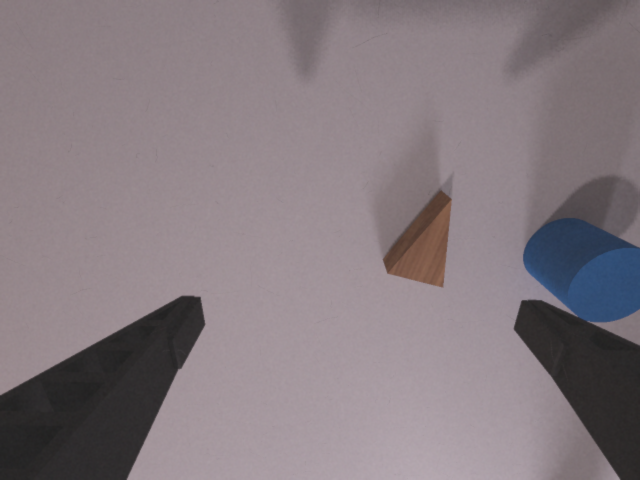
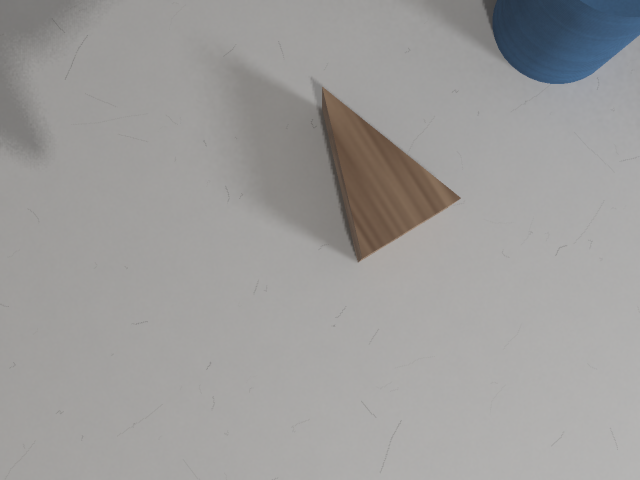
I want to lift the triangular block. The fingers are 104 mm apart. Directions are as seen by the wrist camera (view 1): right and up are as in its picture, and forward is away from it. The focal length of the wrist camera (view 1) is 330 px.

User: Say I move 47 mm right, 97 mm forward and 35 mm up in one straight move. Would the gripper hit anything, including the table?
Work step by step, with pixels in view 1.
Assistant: Path of the gripper's tip: [358, 312] to [415, 223]
Height above the table: 127 mm to 23 mm
Nothing is in the way.
Answer: No.

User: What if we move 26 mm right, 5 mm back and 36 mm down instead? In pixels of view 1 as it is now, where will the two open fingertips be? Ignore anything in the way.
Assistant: [277, 425] and [608, 432]

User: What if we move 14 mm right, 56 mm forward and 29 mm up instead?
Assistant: [269, 228] and [476, 229]

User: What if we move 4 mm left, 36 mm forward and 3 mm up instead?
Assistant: [222, 286] and [458, 289]

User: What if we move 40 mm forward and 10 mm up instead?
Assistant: [234, 270] and [463, 272]

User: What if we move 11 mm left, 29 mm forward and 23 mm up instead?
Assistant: [202, 241] and [448, 243]

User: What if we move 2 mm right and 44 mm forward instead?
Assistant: [241, 289] and [464, 291]

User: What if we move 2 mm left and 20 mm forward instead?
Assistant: [217, 299] and [481, 302]

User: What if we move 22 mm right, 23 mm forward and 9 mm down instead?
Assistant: [277, 320] and [536, 323]
